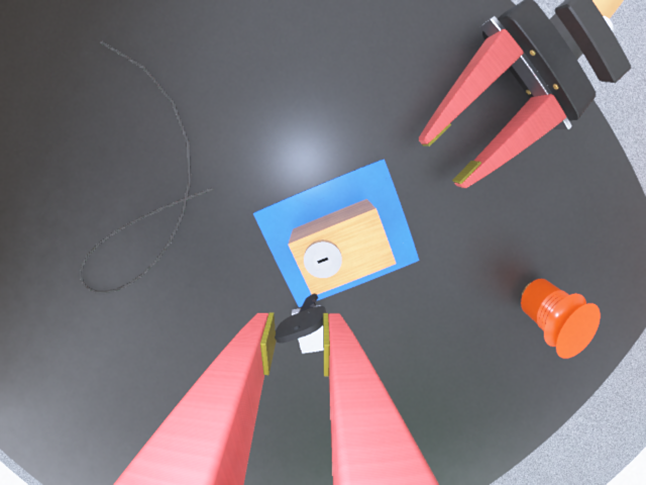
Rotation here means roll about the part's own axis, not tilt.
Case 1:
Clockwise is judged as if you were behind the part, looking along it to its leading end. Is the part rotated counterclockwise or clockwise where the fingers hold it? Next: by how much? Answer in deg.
counterclockwise, 24.2°
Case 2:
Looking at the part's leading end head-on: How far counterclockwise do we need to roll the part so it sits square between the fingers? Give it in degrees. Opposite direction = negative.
24.2
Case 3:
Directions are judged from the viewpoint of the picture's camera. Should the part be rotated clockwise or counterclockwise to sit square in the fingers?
clockwise
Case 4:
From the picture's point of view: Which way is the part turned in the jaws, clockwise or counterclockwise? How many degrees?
counterclockwise, 24.2°
